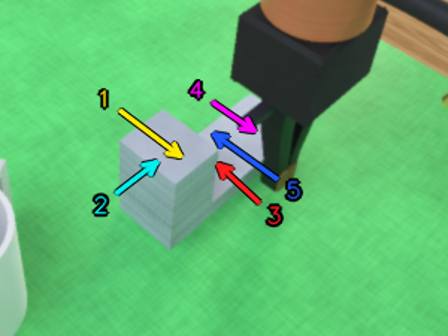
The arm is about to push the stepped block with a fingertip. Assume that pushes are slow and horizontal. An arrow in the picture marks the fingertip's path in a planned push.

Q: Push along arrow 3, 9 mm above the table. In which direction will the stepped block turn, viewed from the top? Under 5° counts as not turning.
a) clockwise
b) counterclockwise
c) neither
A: b
